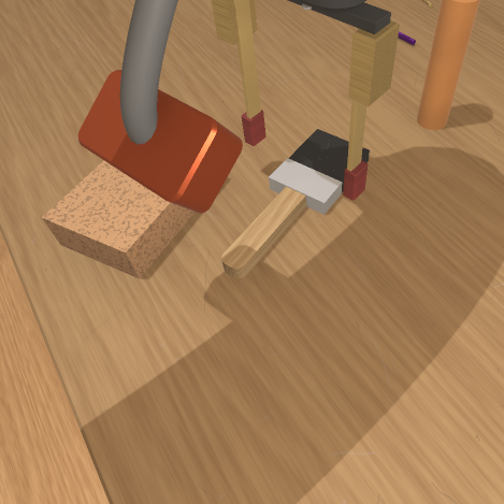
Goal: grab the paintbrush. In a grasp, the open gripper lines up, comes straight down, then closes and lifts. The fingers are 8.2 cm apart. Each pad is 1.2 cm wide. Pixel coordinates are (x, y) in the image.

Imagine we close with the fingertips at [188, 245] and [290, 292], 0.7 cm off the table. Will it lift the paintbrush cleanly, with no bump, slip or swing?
Yes.
